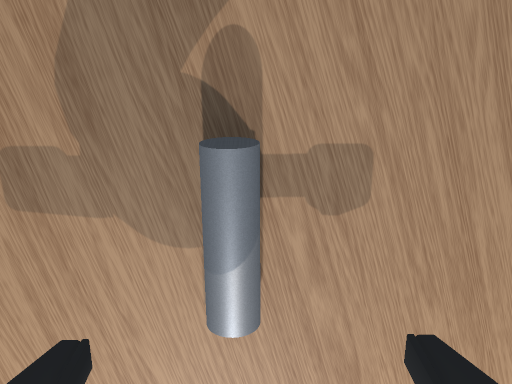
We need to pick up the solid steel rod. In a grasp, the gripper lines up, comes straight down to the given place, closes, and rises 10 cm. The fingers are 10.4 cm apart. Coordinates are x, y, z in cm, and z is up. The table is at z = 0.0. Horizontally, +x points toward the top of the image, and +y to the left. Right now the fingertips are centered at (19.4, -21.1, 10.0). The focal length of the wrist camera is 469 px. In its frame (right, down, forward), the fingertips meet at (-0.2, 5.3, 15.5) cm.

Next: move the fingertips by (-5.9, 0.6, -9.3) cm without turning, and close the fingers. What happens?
The fingers miss it, and close on air.

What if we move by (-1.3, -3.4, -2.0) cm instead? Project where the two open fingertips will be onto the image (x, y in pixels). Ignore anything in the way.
(201, 349) and (473, 344)

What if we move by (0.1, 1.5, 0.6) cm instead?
(37, 362) and (364, 356)

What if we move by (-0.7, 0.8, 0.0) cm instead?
(67, 370) and (377, 365)

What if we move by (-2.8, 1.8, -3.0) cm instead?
(76, 365) and (331, 361)

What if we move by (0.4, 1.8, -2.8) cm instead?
(66, 297) and (337, 294)

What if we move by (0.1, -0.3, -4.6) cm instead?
(133, 282) and (378, 279)

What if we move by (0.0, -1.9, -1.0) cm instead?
(153, 334) and (447, 329)
